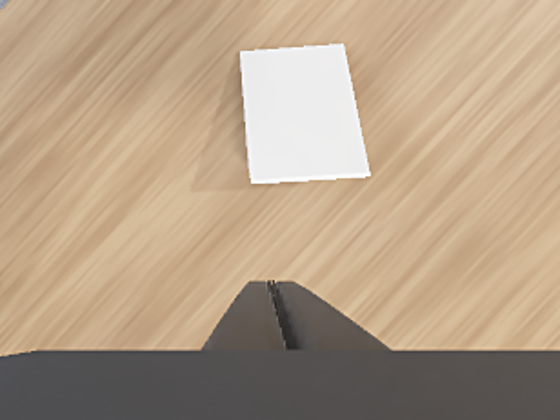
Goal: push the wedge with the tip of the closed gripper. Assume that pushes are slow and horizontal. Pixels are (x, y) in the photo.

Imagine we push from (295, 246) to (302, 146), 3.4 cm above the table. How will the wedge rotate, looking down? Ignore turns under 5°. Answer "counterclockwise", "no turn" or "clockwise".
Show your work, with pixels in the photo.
In the photo, it goes mostly up.
The center of mass is at (299, 125). Projected to the push's height, it's at (304, 130).
The push's line passes through the center of mass.
Pushing up, through the center of mass, slides it with almost no turn.
Answer: no turn
